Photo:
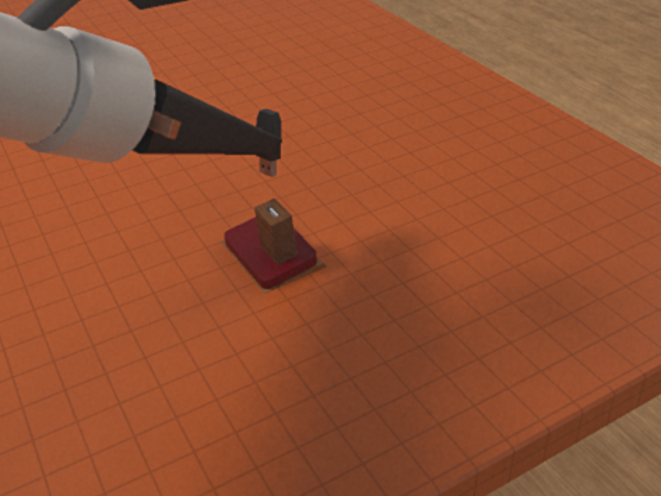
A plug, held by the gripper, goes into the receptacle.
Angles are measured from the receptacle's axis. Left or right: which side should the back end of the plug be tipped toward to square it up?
Left
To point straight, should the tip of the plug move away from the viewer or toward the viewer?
away
